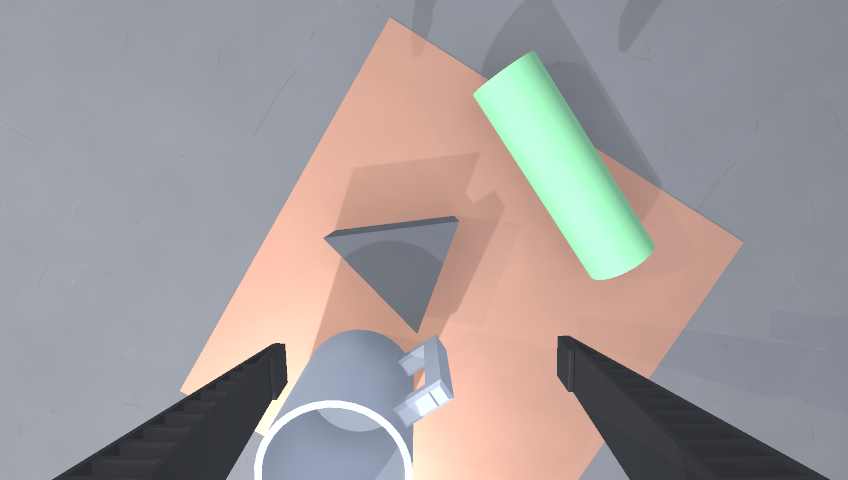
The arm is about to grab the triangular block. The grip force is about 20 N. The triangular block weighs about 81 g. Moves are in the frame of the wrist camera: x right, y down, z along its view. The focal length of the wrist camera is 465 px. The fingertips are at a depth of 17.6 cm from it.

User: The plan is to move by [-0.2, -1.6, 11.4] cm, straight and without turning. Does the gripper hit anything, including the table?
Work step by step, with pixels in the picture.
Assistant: Path of the gripper's tip: [422, 359] to [420, 286]
Height above the table: 13.0 cm to 1.5 cm
Nothing is in the way.
Answer: No.

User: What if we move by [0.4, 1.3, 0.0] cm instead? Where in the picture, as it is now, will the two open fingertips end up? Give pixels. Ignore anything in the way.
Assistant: [297, 396] and [567, 389]

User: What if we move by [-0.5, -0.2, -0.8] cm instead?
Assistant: [265, 362] and [548, 354]

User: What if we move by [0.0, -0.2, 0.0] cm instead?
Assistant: [286, 357] and [556, 350]

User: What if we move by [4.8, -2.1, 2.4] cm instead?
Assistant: [416, 299] and [652, 294]
